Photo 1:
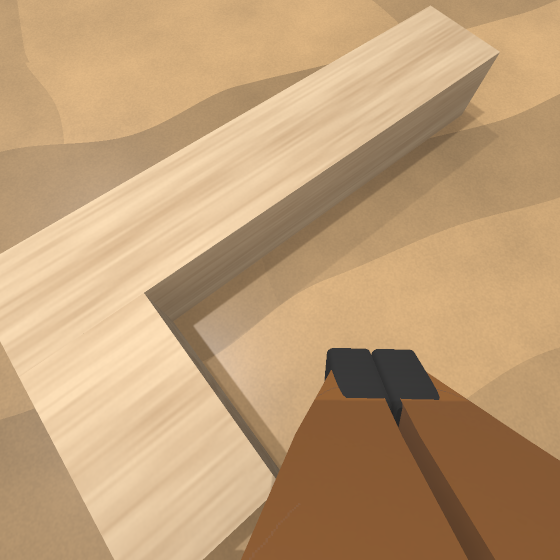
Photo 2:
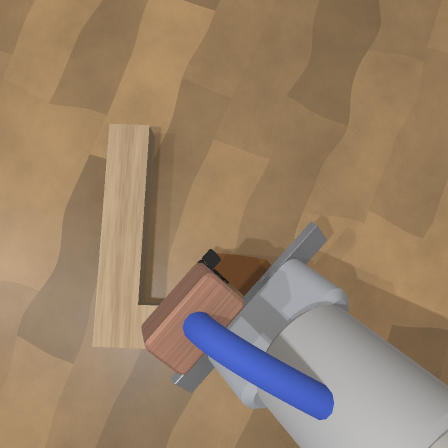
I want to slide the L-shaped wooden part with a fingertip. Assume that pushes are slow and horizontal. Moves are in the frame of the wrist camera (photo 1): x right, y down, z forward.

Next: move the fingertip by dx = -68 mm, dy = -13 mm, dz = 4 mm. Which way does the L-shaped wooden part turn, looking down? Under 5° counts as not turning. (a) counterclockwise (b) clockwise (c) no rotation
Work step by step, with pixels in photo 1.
The push goes from (366, 382) to (94, 328).
In photo 1, it goes mostly left.
The center of mass is at (254, 222).
The push's line passes below the center of mass.
Pushing left, below the center of mass, turns it clockwise.
Answer: b
